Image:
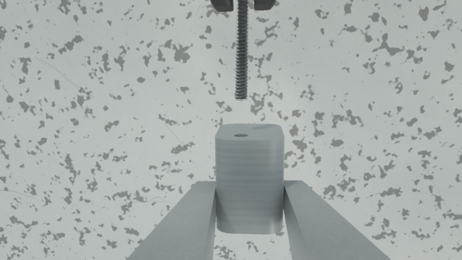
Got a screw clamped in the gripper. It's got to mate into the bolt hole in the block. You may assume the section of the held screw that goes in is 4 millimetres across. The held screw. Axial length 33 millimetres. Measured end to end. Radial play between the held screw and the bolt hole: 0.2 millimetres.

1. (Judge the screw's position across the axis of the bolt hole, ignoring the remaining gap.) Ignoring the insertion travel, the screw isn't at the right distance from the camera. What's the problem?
It's too far from the camera.
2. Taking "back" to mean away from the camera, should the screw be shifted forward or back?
forward
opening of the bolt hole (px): (241,135)
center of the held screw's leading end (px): (241,99)
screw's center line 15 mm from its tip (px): (242,49)
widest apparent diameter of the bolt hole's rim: 14 px
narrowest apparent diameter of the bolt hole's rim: 3 px
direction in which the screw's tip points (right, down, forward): [-0.01, 0.95, 0.31]
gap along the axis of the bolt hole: 11 mm
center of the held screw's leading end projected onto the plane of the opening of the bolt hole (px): (241,133)
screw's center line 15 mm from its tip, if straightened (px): (241,49)
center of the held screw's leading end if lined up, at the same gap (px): (241,100)
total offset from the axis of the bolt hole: 3 mm
